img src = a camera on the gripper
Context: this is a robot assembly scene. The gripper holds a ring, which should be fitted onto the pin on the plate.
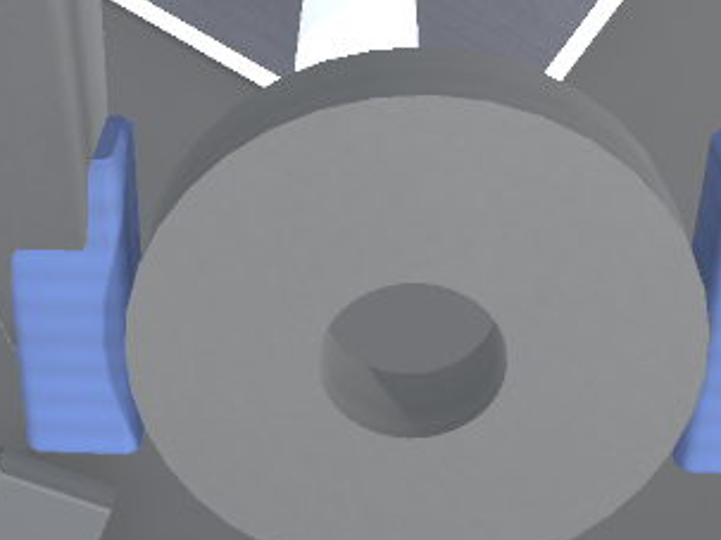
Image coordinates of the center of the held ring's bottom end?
x=409, y=301
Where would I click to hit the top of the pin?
x=357, y=76
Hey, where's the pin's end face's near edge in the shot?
x=356, y=37
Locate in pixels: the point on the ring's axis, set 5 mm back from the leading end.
x=411, y=341
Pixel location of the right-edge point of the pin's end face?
x=397, y=75
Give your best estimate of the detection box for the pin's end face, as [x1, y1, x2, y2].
[316, 37, 397, 113]
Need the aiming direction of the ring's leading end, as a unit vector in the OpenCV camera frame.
[0.06, -0.56, 0.82]
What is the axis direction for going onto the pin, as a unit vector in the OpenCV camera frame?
[0.06, -0.56, 0.83]
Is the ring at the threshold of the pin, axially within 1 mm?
No
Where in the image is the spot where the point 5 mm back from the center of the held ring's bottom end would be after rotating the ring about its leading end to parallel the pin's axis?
x=411, y=341
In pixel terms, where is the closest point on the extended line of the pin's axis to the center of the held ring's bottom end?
x=350, y=296
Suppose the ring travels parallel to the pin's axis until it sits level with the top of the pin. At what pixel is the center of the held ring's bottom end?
x=401, y=80
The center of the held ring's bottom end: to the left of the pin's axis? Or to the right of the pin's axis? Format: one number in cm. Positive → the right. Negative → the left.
0.4
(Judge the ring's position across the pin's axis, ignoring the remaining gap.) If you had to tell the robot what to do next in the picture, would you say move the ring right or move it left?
I'd say move it left.
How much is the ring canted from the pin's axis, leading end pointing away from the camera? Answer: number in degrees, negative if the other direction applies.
0
